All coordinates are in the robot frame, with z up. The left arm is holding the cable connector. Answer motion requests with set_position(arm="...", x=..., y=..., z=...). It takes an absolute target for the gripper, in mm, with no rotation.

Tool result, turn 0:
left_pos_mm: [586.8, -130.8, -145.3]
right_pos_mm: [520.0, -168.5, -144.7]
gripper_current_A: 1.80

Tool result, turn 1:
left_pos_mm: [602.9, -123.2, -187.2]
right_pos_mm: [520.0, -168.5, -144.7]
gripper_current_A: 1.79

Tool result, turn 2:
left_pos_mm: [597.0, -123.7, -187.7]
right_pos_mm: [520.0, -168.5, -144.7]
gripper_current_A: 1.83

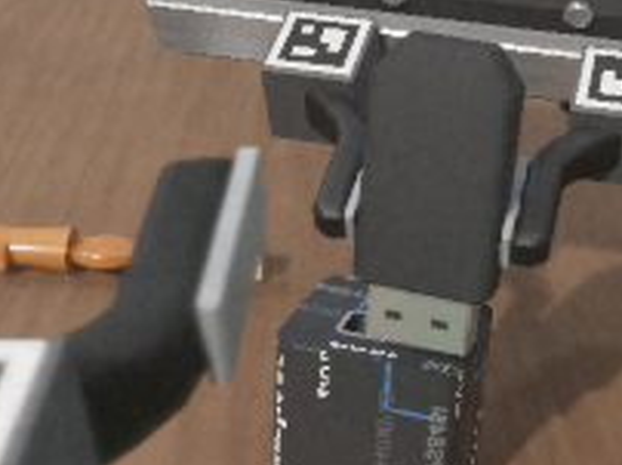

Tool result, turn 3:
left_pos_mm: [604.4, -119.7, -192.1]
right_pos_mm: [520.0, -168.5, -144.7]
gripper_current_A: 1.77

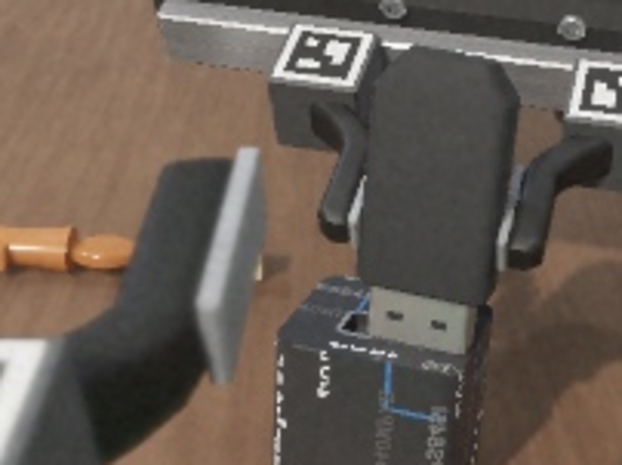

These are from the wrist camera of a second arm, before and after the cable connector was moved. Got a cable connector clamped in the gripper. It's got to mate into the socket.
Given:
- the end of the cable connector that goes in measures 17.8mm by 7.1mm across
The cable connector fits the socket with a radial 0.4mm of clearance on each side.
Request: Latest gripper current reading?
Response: 1.77 A
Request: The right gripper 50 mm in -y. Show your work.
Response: Now at [520.0, -168.5, -144.7]
Move by [0.0, -50.0, 0.0]
x: 520.0 + 0.0 = 520.0
y: -168.5 - 50.0 = -218.5
z: -144.7 + 0.0 = -144.7
Answer: set_position(arm="right", x=520.0, y=-218.5, z=-144.7)
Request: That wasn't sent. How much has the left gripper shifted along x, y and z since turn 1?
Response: [1.5, 3.5, -4.9]
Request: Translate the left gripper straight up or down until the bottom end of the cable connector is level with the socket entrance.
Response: set_position(arm="left", x=604.4, y=-119.7, z=-192.5)
